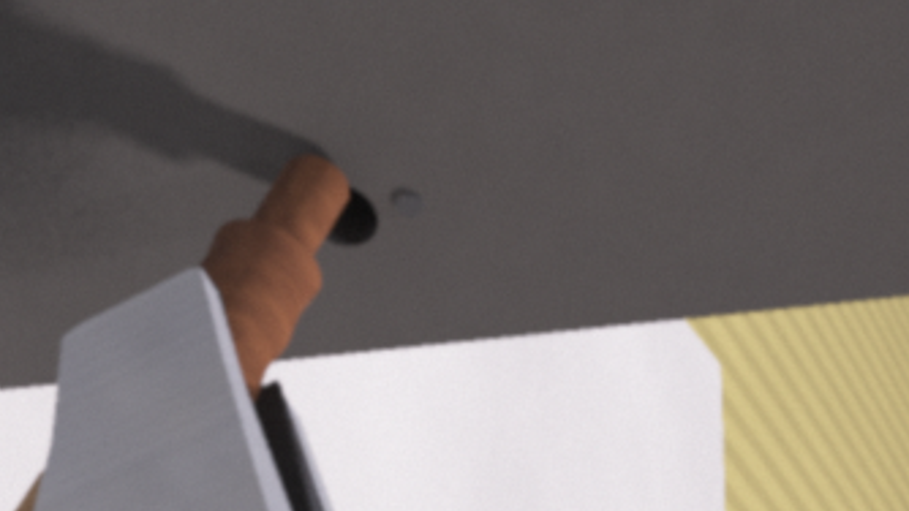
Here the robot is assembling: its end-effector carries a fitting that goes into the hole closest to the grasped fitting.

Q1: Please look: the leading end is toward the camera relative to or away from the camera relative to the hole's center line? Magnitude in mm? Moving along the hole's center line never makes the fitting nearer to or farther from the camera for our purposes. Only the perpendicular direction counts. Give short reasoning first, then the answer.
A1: Leading end at (317, 180), hole at (341, 215)
Gap along the axis ≈ 0.6 mm
Pushed straight in, it lands at (320, 175)
Its miss has a component of 23.2 px toward the camera
Scale that way ≈ 10.48 px/mm
Offset = 23.2 / 10.48 = 2.2 mm
Answer: toward, 2.2 mm

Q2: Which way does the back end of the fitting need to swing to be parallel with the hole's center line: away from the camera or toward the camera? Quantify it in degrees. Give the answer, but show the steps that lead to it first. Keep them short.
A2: Leading end at (317, 180)
10 mm back along its center line: (259, 273)
If it were straight, that would be at (268, 256)
The difference has a component of 21.7 px away from the camera
At about 10.61 px/mm, that's 21.7 / 10.61 = 2.0 mm
Its back end leans asin(2.0 / 10) = 12° that way, so its leading end points toward the camera
Answer: toward, 12°

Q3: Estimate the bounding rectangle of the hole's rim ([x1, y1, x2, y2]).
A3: [305, 183, 378, 246]

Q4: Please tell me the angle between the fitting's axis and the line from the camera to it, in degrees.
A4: 50°

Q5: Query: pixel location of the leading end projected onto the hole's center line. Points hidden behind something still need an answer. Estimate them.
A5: (338, 219)
